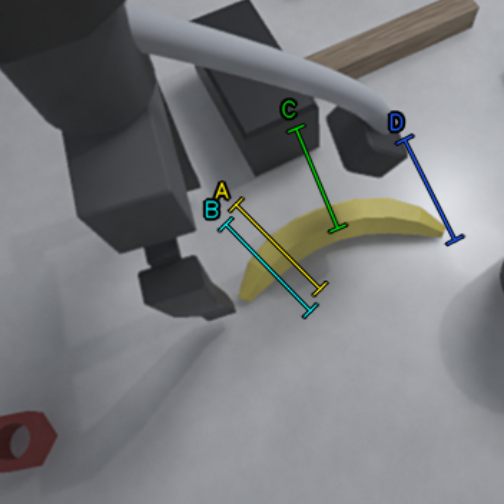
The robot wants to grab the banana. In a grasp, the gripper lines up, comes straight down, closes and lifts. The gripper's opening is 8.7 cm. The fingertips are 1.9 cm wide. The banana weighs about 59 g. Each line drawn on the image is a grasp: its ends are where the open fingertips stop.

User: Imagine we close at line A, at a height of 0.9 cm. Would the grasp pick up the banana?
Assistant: Yes.
